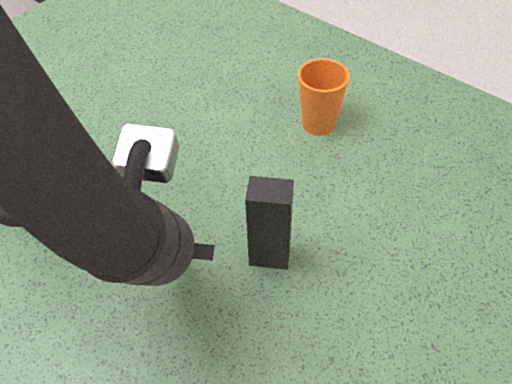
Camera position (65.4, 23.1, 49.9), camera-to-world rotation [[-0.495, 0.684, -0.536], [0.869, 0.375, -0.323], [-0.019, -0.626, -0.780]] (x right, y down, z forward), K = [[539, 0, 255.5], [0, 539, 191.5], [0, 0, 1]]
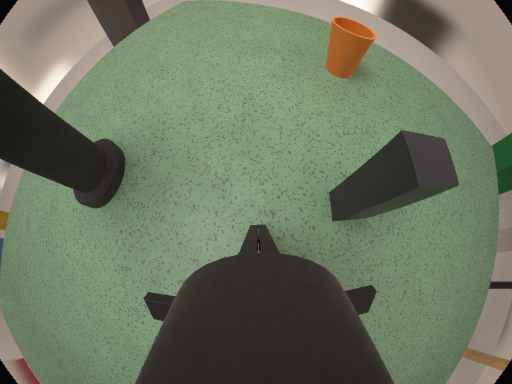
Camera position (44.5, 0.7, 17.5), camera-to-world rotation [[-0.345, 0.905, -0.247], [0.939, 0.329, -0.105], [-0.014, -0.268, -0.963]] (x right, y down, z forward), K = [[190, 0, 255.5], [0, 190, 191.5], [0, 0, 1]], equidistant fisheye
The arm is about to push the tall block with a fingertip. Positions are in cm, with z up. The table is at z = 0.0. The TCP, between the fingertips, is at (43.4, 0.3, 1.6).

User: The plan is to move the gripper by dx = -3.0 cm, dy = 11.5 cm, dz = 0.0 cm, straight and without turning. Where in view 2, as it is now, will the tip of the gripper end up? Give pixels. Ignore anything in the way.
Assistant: (381, 235)

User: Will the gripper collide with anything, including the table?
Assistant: No

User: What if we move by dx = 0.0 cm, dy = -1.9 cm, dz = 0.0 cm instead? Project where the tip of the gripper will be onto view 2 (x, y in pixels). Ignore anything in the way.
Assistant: (237, 221)
